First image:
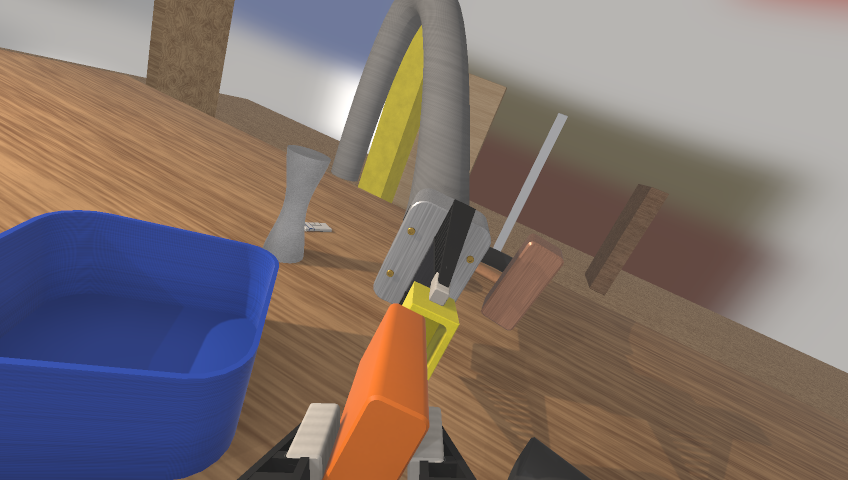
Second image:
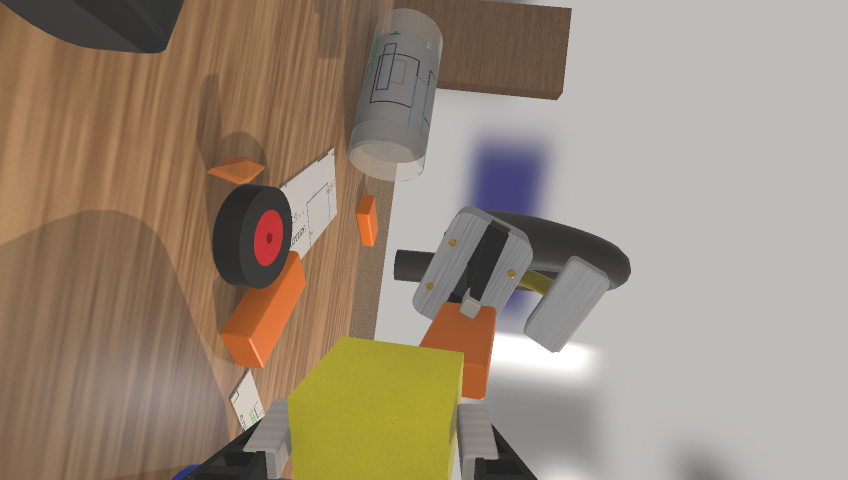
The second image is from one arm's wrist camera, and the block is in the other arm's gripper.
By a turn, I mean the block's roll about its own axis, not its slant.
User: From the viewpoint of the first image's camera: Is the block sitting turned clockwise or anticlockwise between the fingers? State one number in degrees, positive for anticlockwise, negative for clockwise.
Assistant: -26
